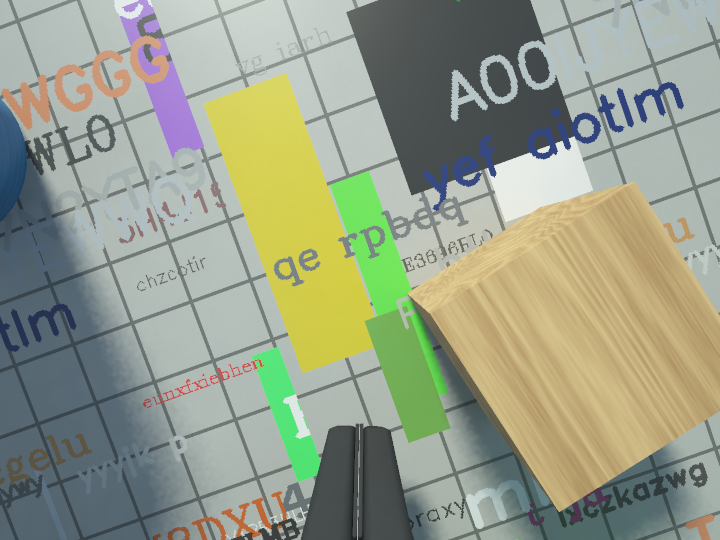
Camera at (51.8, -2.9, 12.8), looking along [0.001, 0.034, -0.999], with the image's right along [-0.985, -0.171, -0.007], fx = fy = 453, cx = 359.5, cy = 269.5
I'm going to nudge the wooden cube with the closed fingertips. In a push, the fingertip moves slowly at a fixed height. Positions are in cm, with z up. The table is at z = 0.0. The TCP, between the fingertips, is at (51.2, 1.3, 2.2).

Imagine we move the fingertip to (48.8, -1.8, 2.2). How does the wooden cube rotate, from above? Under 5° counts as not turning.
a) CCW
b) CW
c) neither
b

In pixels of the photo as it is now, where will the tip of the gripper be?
(481, 322)
